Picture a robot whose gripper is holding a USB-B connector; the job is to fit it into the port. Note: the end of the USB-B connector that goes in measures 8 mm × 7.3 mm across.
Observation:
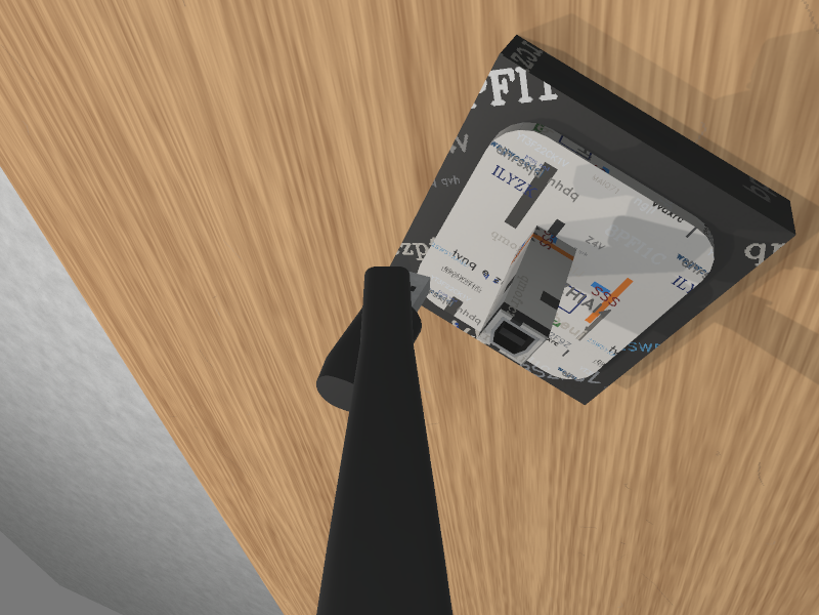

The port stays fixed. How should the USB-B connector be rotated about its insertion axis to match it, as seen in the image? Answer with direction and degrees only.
clockwise 21.8 degrees
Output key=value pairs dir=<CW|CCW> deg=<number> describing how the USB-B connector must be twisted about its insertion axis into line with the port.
dir=CW deg=21.8
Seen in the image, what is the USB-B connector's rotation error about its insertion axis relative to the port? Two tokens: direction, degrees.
anticlockwise 21.8
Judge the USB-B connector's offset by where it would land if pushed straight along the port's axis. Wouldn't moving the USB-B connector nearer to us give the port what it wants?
No
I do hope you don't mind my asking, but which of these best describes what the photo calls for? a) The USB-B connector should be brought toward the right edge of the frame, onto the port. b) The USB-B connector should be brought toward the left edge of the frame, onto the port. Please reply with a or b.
a
